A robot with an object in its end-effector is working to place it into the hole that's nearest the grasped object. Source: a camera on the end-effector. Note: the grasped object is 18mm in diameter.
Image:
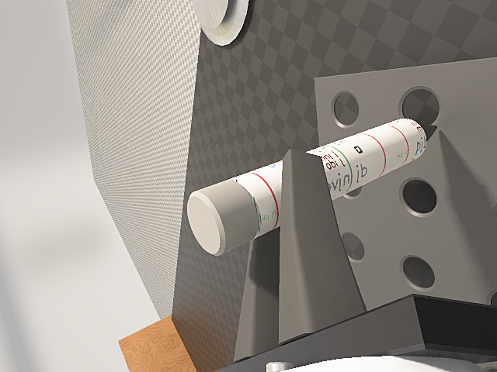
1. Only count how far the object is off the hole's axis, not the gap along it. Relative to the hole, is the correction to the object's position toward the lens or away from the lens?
Away from the lens
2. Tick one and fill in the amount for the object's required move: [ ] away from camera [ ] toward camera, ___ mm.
Away from camera, 6.6 mm
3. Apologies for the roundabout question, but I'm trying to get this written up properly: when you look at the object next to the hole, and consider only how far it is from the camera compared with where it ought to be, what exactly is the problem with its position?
It's too close to the camera
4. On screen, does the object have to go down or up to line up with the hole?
Up
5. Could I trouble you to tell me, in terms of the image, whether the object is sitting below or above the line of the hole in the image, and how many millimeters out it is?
Below, 10.3 mm
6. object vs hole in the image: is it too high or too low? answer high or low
low
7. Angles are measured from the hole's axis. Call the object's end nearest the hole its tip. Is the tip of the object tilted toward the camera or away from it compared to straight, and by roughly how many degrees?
Away from the camera, 3°
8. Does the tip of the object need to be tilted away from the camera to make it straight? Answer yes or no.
no
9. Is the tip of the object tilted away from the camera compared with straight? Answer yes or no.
yes
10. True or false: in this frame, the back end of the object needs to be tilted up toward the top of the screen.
True
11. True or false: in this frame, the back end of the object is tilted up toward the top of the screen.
False
